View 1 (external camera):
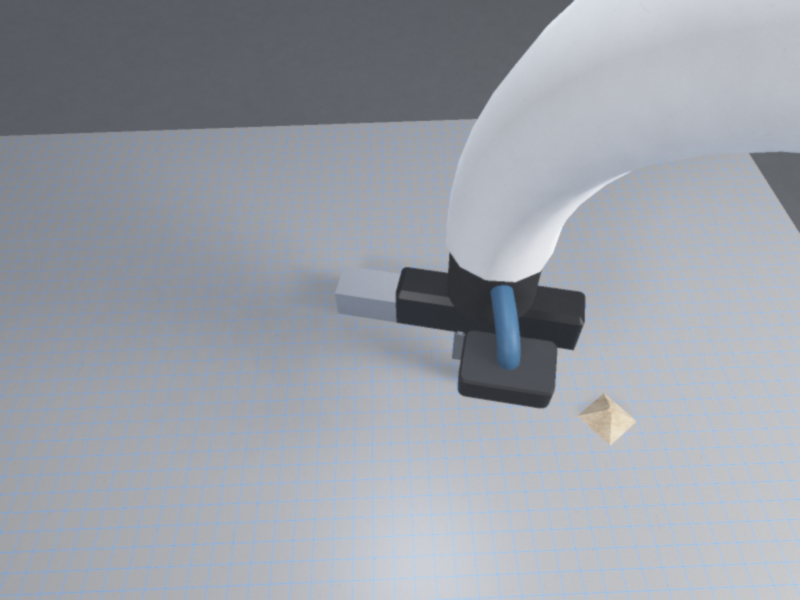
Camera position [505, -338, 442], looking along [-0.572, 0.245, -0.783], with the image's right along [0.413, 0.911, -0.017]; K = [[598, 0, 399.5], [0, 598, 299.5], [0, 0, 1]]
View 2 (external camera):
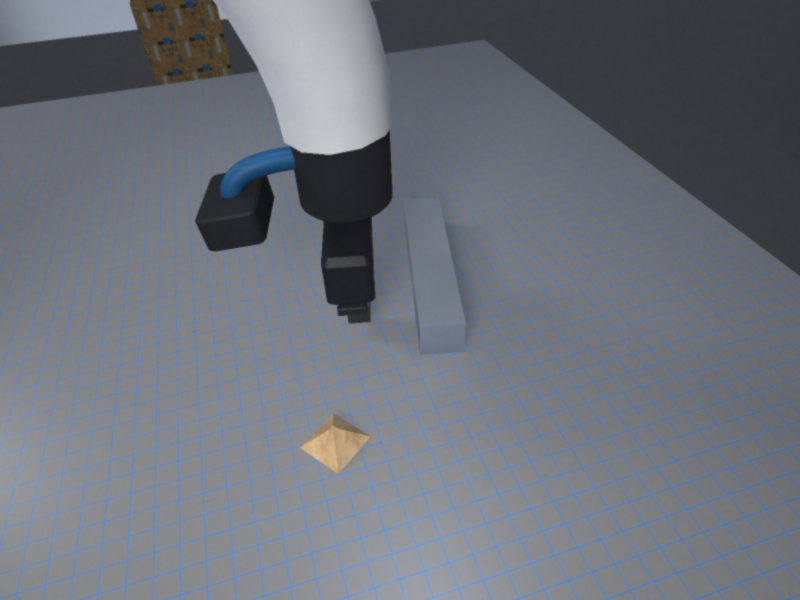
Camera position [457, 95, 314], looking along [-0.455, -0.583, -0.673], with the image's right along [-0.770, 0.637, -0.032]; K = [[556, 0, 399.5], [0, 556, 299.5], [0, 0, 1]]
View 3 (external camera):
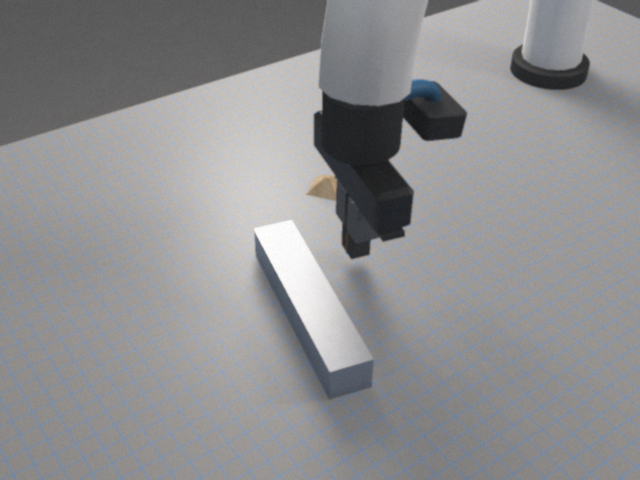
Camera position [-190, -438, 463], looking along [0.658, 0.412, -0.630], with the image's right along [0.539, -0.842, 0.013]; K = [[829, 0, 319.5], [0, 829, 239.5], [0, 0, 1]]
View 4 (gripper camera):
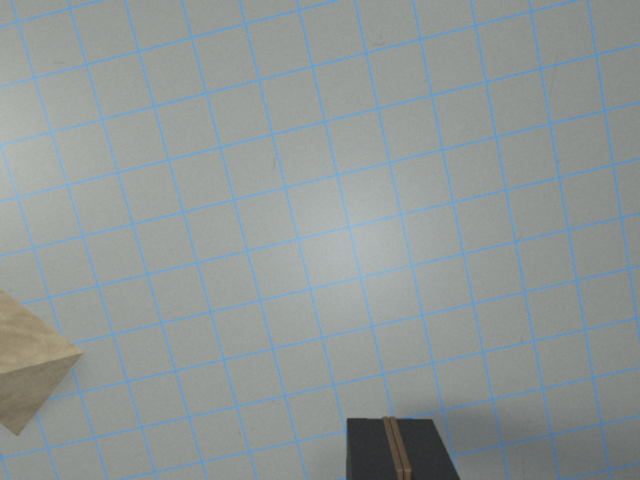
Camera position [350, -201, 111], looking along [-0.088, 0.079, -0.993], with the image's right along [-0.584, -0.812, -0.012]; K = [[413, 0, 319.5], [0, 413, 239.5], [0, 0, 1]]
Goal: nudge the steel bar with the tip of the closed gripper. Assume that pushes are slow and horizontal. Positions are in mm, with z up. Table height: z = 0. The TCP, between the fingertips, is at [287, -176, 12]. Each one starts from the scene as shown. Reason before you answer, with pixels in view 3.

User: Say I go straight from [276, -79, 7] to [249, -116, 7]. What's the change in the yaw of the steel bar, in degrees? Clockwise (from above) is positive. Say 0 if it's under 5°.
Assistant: Center of mass: [308, 302]
Path: [256, 222] to [272, 253]
Looking along the push, its line passes 4 mm right of the center of mass.
That leaves almost no lever to turn it.
Answer: 0

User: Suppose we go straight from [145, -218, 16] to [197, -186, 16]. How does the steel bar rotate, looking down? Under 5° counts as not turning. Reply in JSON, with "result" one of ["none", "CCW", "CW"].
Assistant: Center of mass: [308, 302]
Path: [305, 372] to [307, 313]
The line of the push goes through the center of mass.
The fingertip meets that side 67° from head-on, so it slides along it, and the force ends up right of the center of mass.
That turns it counterclockwise.
Answer: {"result": "CCW"}

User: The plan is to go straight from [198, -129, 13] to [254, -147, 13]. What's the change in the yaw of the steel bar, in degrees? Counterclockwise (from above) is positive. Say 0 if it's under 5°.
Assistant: Center of mass: [308, 302]
Path: [249, 287] to [306, 258]
Looking along the push, its line passes 45 mm left of the center of mass.
Pushing on the left turns it clockwise.
Answer: -26

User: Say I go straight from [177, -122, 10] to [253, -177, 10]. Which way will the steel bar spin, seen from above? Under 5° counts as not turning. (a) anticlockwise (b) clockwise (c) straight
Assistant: Center of mass: [308, 302]
Path: [225, 302] to [335, 274]
Looking along the push, its line passes 28 mm left of the center of mass.
Pushing on the left turns it clockwise.
Answer: b

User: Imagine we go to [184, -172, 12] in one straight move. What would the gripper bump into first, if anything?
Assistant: Path of the gripper's tip: [355, 250] to [282, 319]
Height above the table: 12 mm to 12 mm
After 43 mm, a finger hits the steel bar at [321, 287].
Answer: The steel bar

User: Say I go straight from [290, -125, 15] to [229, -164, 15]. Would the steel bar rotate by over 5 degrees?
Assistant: Center of mass: [308, 302]
Path: [307, 225] to [306, 280]
Looking along the push, its line passes 2 mm right of the center of mass.
The fingertip meets that side 69° from head-on, so it slides along it, and the force ends up right of the center of mass.
That turns it counterclockwise.
Answer: Yes

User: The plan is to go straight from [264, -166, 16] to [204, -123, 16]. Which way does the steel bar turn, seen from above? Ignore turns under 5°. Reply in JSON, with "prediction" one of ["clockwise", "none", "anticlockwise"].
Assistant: Center of mass: [308, 302]
Path: [331, 257] to [247, 278]
Looking along the push, its line passes 43 mm right of the center of mass.
Pushing on the right turns it counterclockwise.
Answer: {"prediction": "anticlockwise"}

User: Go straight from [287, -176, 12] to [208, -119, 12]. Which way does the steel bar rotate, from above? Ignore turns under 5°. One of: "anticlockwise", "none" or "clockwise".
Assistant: Center of mass: [308, 302]
Path: [355, 250] to [246, 277]
Looking along the push, its line passes 49 mm right of the center of mass.
Pushing on the right turns it counterclockwise.
Answer: anticlockwise
